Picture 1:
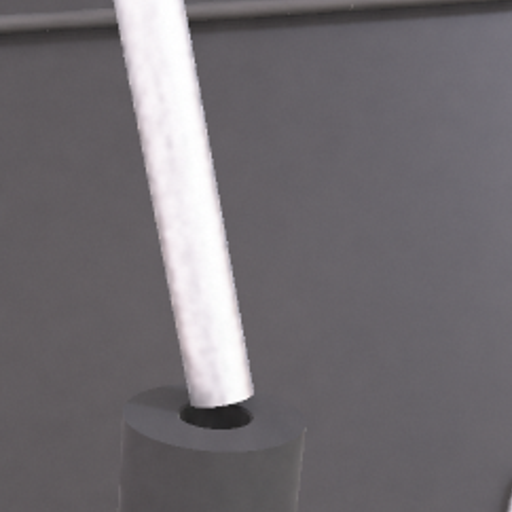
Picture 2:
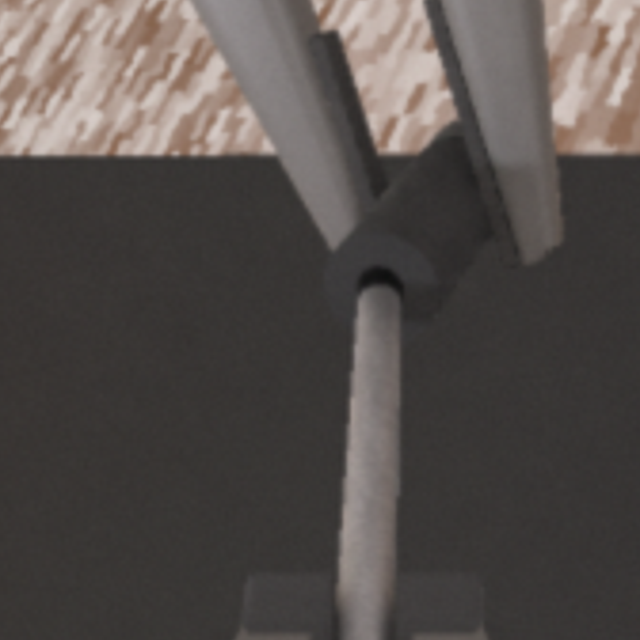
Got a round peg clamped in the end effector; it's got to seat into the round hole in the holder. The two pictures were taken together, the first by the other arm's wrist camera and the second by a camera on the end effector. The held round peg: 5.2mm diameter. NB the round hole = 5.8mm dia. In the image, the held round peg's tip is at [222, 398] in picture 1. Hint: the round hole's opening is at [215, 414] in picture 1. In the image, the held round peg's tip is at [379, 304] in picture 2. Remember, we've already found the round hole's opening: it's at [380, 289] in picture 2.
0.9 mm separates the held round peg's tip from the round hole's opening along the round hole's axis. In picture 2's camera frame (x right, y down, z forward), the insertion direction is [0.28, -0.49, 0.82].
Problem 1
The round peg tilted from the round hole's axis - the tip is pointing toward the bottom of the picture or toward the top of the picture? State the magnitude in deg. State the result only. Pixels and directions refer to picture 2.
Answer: 1° up

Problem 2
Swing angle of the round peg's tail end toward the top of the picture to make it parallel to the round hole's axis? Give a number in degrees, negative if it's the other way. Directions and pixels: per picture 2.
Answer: 1
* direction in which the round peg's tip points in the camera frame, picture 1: [0.16, 0.97, 0.19]
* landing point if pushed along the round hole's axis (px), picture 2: [381, 301]
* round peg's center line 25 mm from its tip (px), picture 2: [375, 403]
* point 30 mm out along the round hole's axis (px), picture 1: [245, 24]

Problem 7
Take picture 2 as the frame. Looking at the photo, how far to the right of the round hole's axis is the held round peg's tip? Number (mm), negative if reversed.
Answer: 0
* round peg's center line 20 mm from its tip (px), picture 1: [176, 151]
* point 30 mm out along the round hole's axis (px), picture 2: [296, 397]
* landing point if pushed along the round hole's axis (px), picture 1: [221, 408]

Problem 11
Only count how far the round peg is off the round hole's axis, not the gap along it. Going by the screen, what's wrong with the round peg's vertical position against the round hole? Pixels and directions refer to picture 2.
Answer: It's low

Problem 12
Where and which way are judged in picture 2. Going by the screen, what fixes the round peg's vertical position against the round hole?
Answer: Bring it higher
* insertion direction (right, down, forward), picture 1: [-0.10, 0.95, 0.30]

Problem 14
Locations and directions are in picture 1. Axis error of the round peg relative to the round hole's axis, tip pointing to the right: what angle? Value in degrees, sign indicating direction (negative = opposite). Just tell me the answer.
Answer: 15

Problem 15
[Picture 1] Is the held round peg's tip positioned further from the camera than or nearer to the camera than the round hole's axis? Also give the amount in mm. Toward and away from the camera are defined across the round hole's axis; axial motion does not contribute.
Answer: 2 mm further

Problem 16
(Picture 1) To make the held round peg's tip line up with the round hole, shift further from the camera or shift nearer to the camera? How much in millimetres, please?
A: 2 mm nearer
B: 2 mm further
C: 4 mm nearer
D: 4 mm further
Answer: A
